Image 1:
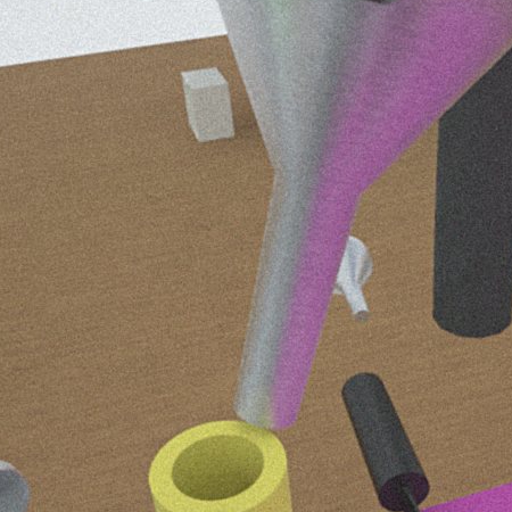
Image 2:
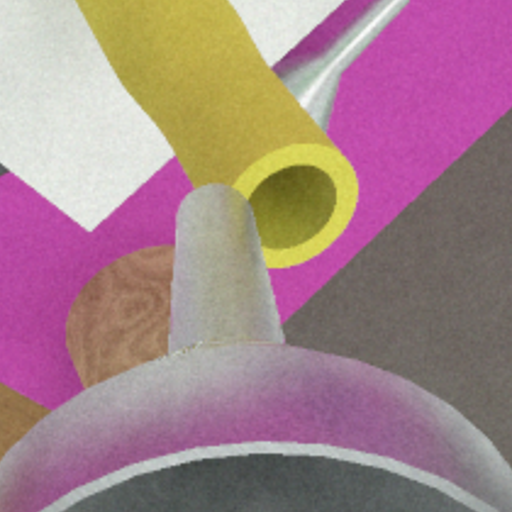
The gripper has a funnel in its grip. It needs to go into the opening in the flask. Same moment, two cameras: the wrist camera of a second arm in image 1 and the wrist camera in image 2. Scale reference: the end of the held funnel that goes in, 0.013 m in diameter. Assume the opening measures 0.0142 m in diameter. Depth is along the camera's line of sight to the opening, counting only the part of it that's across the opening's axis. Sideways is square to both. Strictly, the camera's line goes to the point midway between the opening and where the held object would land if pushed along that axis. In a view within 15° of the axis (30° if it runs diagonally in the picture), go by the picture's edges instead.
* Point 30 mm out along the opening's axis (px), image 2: x=392, y=353
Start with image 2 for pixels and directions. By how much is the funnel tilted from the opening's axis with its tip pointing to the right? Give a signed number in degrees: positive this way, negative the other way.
10
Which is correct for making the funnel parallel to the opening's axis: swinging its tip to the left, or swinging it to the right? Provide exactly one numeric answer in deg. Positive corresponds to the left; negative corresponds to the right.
10
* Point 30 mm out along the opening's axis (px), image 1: x=189, y=300
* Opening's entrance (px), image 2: x=290, y=207
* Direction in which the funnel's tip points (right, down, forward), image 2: [-0.02, -0.26, 0.97]
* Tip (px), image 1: x=265, y=411
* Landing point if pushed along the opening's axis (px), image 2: x=210, y=211
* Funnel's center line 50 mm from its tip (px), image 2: x=237, y=470
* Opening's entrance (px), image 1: x=217, y=466
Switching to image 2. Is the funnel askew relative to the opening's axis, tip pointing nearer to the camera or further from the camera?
Further
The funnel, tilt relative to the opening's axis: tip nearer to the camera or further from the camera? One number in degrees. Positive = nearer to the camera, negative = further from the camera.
-18
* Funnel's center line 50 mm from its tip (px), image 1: x=337, y=105
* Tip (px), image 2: x=215, y=219
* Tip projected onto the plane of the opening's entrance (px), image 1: x=266, y=420
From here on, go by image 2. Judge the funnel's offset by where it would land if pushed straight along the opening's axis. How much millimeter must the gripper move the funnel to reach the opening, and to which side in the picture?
9.6 mm to the right
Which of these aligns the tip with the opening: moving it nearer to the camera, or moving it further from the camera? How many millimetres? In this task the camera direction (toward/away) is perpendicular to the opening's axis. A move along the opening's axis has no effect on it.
Further, 7.4 mm
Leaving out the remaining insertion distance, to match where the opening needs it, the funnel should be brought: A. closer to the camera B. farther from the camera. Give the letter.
B
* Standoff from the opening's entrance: 1.9 mm
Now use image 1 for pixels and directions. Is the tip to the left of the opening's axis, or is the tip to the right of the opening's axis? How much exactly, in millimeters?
Right, 8.5 mm
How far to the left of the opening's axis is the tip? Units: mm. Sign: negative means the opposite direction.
-8.5
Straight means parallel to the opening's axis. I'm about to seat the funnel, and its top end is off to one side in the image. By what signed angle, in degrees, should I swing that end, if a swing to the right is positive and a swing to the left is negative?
-18°
